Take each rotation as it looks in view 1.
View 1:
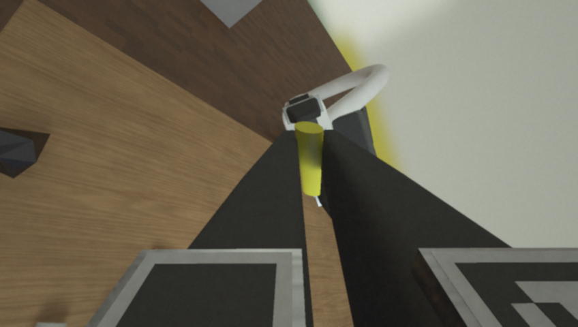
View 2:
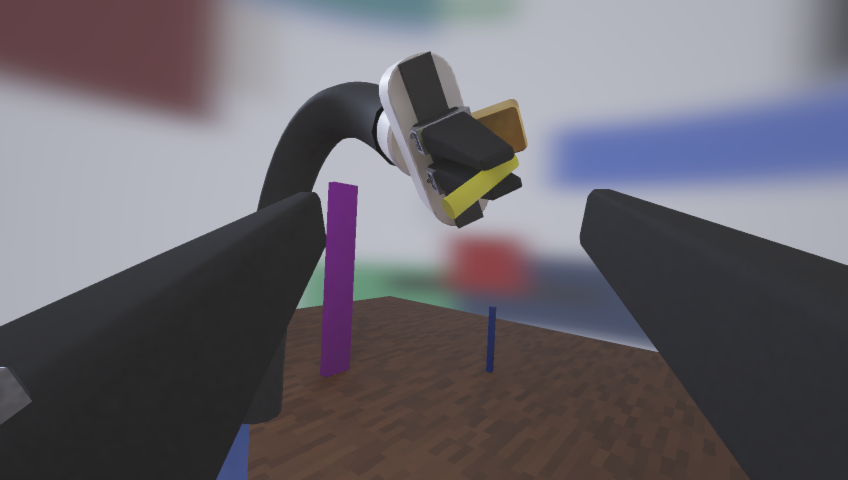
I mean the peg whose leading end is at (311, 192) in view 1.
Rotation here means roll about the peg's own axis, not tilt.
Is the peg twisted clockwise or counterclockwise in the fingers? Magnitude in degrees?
15 deg clockwise
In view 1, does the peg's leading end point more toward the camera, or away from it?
away
